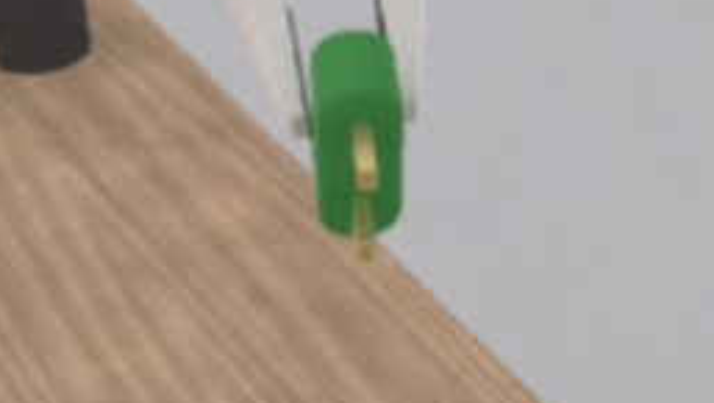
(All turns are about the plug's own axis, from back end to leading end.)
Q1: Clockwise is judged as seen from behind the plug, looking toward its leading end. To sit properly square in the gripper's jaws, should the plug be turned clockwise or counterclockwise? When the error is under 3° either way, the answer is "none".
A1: Clockwise

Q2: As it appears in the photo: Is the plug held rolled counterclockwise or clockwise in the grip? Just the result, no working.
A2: Clockwise

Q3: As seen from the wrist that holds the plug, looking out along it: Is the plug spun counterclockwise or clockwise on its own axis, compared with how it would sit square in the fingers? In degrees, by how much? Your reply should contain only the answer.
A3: 5° counterclockwise
